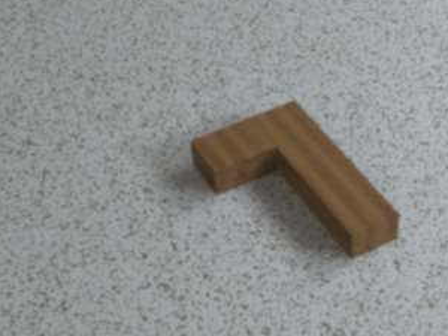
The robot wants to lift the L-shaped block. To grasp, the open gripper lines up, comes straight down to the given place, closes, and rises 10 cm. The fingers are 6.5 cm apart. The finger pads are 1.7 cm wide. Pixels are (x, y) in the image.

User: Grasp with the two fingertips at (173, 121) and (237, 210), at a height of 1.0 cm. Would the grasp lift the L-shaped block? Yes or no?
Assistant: Yes
